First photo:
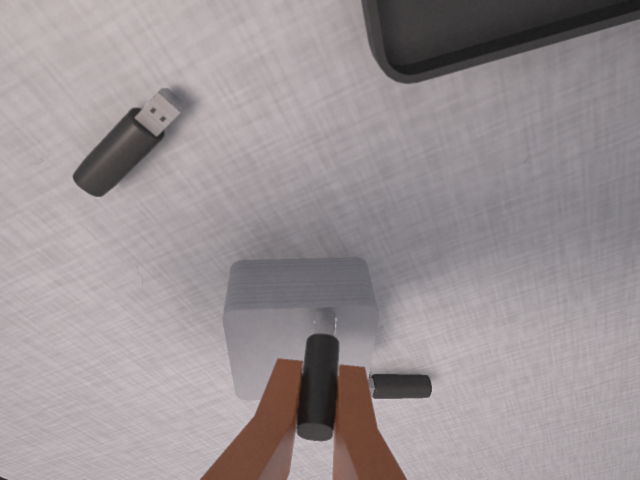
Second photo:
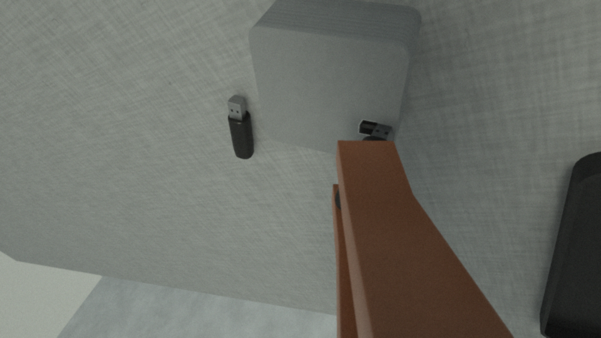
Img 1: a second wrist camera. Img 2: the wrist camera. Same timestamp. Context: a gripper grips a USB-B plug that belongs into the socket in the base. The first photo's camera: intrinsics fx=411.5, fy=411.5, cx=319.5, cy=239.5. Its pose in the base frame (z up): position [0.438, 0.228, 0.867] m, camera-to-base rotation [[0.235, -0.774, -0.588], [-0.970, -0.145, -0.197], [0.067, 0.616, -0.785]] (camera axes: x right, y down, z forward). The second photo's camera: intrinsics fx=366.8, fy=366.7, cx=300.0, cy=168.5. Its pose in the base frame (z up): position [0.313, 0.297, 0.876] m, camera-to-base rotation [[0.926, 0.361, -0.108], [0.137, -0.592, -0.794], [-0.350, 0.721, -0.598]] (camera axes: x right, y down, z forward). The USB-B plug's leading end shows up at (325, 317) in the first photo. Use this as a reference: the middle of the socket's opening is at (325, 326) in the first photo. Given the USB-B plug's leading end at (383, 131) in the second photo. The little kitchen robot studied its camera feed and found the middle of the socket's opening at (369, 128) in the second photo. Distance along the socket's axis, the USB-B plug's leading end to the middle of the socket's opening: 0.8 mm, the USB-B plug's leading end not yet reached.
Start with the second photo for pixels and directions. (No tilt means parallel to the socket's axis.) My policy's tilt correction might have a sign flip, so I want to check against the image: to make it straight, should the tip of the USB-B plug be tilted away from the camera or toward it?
The tip should be tilted toward the camera.

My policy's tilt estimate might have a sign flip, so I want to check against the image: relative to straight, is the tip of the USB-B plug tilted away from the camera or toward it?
The tip is tilted away from the camera.

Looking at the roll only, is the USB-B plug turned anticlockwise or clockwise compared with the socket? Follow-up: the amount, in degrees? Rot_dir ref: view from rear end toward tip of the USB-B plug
Clockwise, 1.3°

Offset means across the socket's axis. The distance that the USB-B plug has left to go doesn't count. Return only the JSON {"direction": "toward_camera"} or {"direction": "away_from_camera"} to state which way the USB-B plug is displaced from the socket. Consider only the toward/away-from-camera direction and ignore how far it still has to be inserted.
{"direction": "toward_camera"}
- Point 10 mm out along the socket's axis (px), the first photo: (327, 347)
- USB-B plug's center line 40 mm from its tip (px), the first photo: (316, 419)
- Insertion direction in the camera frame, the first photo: [-0.07, -0.62, 0.78]
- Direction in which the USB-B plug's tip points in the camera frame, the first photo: [0.08, -0.65, 0.76]
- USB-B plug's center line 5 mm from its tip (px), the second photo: (380, 138)
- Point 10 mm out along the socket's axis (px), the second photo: (363, 144)
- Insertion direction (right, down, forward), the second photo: [0.35, -0.72, 0.60]
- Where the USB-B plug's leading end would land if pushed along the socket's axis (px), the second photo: (384, 130)
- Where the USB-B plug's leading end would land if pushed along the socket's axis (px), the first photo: (325, 315)

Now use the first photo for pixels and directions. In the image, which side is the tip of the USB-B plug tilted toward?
Right

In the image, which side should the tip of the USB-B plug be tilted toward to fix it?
Left
